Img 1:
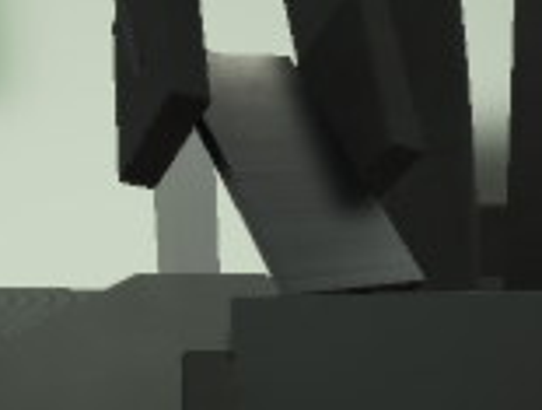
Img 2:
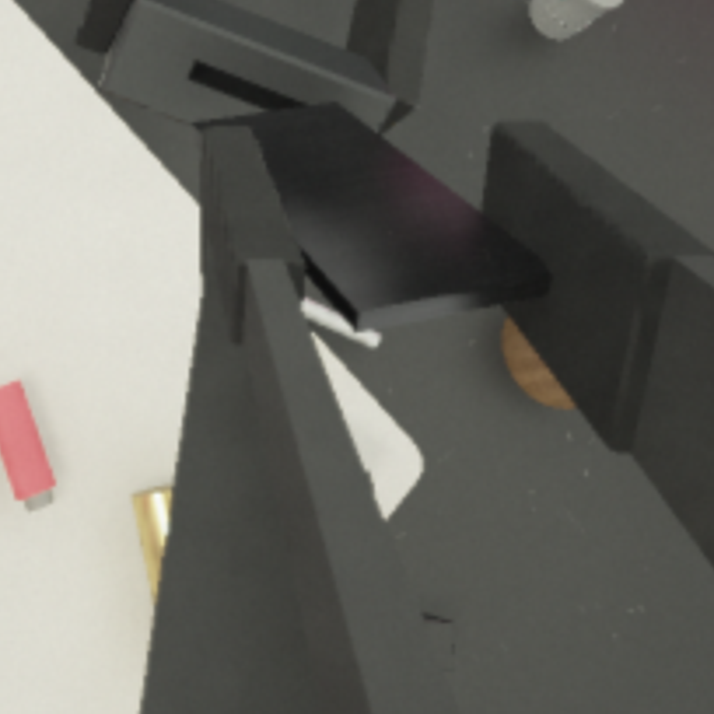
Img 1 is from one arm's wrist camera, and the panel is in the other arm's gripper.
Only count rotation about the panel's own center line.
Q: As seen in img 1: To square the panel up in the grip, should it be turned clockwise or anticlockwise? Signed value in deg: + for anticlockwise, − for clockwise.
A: -1
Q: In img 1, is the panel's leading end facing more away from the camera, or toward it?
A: toward
